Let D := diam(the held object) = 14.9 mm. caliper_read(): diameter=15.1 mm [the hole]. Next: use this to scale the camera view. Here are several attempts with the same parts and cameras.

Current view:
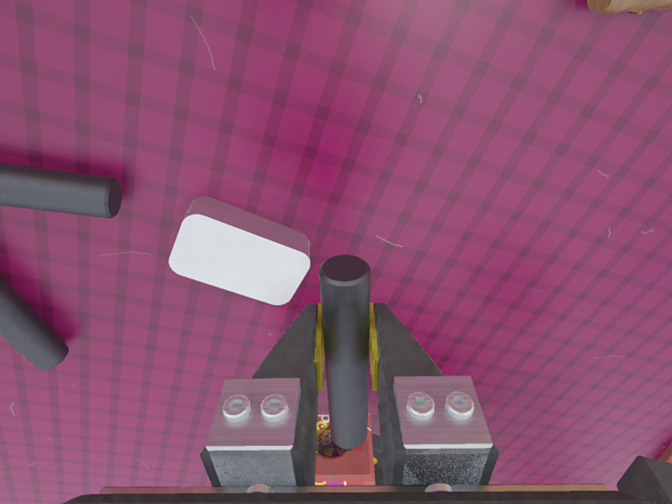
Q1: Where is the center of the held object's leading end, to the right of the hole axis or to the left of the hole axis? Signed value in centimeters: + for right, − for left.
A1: 0.76
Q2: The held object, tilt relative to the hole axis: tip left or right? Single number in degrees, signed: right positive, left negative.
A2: 0
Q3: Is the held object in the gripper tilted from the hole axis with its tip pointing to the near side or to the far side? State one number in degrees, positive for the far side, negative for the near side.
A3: 0
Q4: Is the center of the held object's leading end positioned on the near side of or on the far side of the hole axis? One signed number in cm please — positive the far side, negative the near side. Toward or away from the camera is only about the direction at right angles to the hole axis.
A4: -0.60
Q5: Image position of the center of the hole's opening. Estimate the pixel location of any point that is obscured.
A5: (330, 438)
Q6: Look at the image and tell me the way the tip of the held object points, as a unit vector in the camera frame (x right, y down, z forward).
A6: [0.03, 0.83, 0.56]

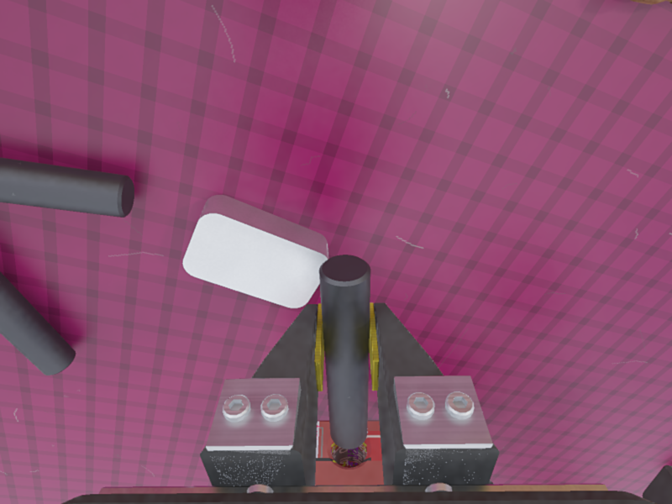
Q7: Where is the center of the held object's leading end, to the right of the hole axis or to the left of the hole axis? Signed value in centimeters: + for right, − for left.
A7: 0.00
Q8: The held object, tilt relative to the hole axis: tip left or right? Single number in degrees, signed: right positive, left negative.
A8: 0
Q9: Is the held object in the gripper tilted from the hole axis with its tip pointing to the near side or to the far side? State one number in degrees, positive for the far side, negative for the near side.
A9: 0
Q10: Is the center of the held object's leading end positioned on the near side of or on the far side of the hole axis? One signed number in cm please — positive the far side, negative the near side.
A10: 0.01
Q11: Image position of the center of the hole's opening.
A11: (349, 447)
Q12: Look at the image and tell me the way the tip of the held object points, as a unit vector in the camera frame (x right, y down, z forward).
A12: [0.03, 0.83, 0.56]

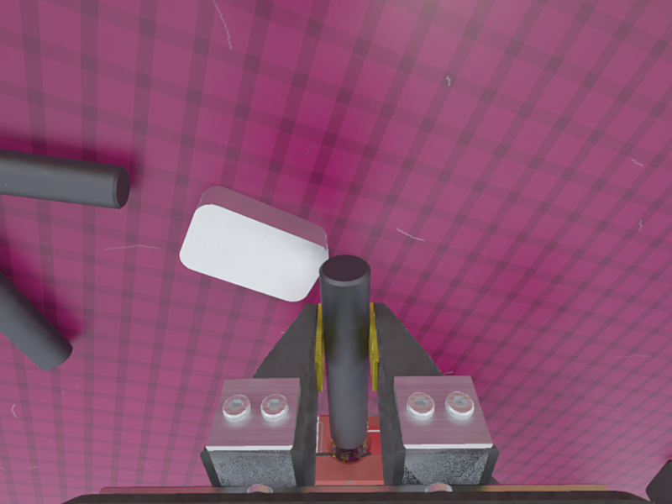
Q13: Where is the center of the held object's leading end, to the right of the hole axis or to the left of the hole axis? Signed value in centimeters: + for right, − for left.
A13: 0.00
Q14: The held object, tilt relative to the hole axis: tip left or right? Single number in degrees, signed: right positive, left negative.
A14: 0
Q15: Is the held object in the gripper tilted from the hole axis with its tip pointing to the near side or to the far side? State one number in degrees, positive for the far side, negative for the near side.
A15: 0
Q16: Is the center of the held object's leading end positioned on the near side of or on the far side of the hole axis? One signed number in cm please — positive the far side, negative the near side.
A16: 0.00
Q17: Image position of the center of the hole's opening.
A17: (349, 442)
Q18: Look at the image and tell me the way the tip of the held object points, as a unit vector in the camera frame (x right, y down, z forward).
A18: [0.03, 0.83, 0.56]

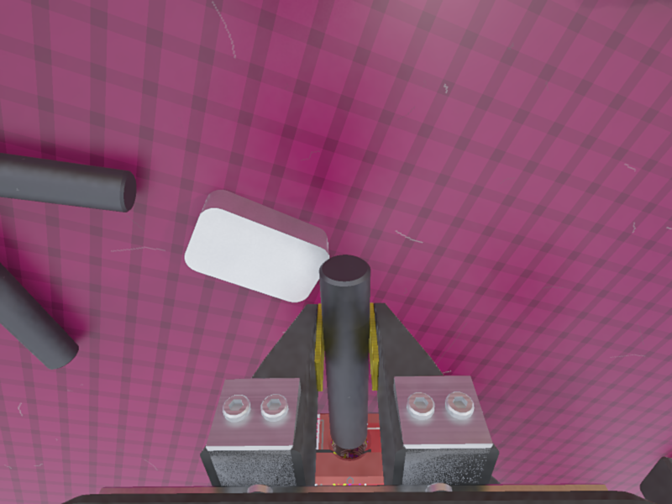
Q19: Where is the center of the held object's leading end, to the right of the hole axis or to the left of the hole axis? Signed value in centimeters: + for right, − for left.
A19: -0.01
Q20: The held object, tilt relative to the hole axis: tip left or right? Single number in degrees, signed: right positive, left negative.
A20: 0
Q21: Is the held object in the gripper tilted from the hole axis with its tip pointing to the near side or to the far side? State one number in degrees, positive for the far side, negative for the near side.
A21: 0
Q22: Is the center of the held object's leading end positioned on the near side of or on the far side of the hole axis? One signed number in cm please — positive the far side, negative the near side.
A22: -0.30
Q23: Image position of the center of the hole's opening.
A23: (349, 439)
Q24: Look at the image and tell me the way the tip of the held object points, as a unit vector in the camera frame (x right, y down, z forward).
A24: [0.03, 0.83, 0.56]

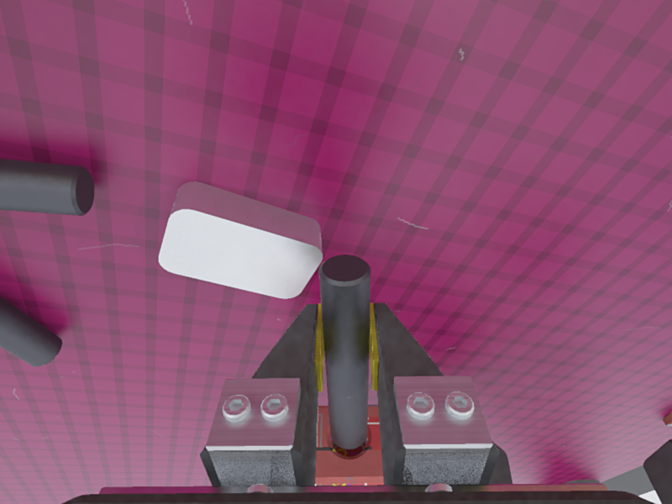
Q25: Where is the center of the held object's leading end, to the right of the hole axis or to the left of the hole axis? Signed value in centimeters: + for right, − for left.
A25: 0.01
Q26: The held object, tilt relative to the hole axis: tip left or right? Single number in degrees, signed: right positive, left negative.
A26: -2
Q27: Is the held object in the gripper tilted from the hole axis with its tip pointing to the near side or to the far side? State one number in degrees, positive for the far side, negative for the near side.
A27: -10
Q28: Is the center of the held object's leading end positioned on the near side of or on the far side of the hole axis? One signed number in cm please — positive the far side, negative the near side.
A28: 0.00
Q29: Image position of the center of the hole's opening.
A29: (348, 435)
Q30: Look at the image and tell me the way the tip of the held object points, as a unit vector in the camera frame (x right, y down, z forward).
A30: [0.03, 0.83, 0.56]

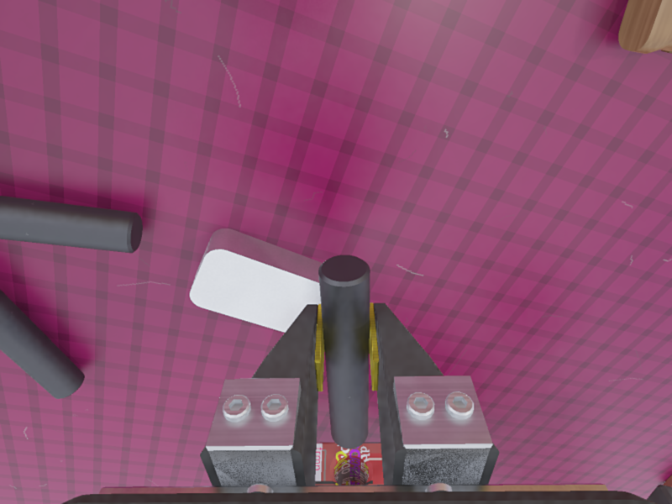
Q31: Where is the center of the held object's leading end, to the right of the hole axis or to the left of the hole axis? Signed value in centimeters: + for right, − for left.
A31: -0.03
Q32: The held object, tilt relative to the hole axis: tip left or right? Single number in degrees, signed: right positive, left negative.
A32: 0
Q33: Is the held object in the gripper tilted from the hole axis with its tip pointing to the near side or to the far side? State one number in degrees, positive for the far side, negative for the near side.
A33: 0
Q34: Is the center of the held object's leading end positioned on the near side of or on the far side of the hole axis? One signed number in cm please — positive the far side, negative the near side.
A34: 0.29
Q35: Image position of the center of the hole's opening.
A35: (351, 470)
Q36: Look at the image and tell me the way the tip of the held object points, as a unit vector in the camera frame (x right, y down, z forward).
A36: [0.04, 0.83, 0.56]

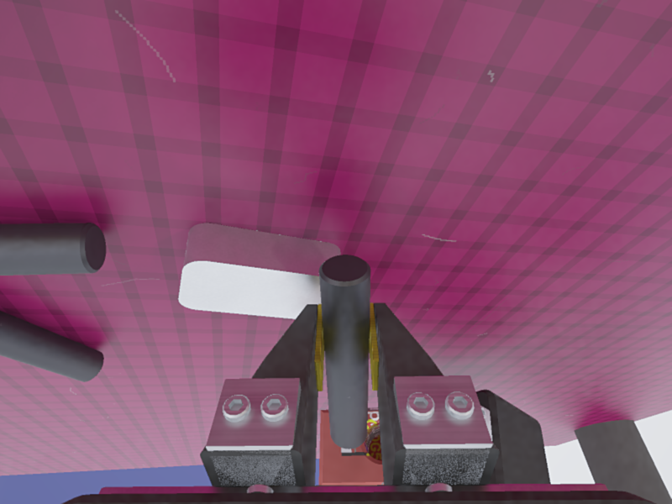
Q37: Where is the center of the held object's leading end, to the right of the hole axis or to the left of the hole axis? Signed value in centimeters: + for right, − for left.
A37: -1.24
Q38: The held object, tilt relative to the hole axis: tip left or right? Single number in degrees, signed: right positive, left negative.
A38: -6
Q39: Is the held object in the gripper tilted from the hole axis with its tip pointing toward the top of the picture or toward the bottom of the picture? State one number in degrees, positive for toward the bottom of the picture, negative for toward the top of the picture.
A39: 19
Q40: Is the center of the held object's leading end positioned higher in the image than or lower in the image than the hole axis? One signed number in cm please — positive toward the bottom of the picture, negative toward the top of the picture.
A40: -0.08
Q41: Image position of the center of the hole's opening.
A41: (381, 440)
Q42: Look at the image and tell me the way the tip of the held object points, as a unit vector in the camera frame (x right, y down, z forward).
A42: [0.03, 0.83, 0.56]
